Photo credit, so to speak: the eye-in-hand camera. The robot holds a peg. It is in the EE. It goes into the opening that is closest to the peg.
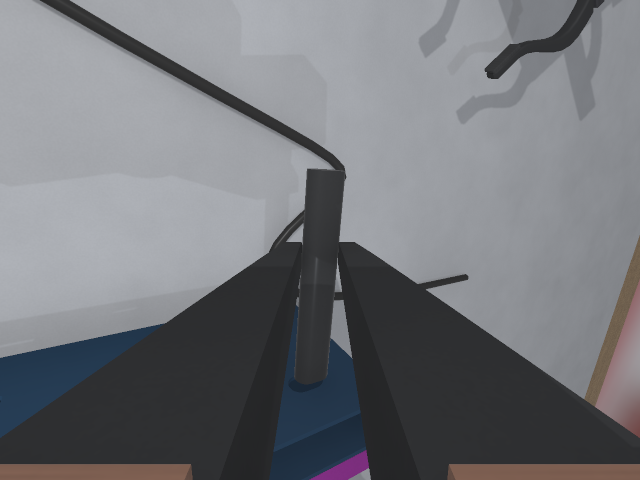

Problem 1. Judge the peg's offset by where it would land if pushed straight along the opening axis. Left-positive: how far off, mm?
-2 mm

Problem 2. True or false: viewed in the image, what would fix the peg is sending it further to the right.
False

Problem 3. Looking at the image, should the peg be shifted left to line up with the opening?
Yes

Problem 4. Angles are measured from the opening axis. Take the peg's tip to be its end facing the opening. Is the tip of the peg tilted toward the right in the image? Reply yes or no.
no

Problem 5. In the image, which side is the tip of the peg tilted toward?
Left

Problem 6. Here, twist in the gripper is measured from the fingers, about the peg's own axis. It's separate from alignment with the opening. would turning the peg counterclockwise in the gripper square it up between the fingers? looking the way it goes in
no

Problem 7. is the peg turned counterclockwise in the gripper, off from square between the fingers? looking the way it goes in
yes

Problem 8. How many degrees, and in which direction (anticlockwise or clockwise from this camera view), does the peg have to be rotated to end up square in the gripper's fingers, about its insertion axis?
29.6°, clockwise
